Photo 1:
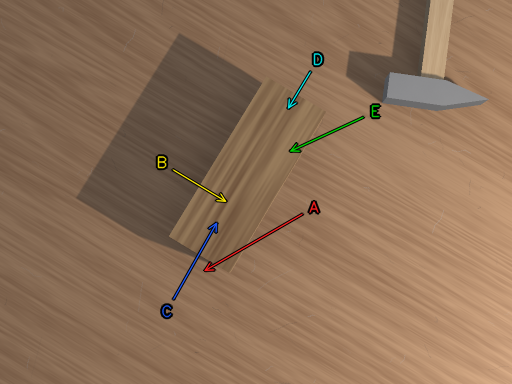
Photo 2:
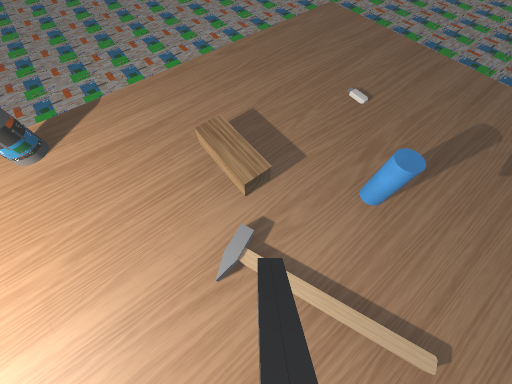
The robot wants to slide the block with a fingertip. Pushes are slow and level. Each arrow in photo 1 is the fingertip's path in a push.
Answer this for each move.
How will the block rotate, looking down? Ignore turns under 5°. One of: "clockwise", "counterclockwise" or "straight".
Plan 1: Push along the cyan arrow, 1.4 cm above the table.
straight
